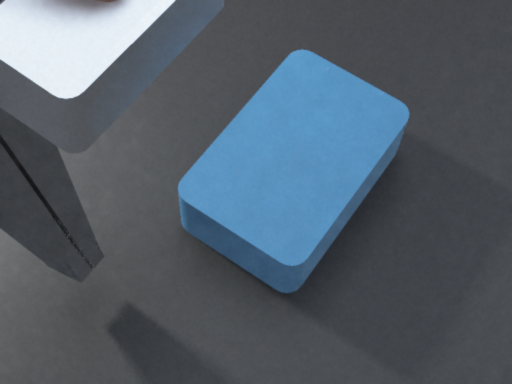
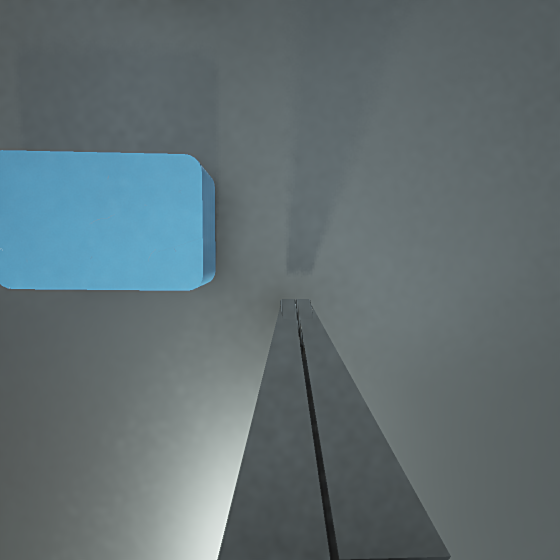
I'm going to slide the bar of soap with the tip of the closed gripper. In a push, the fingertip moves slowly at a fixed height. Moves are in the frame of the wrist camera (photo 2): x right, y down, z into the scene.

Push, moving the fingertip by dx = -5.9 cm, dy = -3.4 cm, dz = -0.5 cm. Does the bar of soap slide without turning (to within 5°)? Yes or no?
Yes

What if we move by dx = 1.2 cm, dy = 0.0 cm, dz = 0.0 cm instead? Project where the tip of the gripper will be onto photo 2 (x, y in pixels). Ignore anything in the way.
(320, 316)

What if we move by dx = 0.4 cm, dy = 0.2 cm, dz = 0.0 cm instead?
(304, 320)

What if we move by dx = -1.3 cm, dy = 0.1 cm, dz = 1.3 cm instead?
(268, 315)
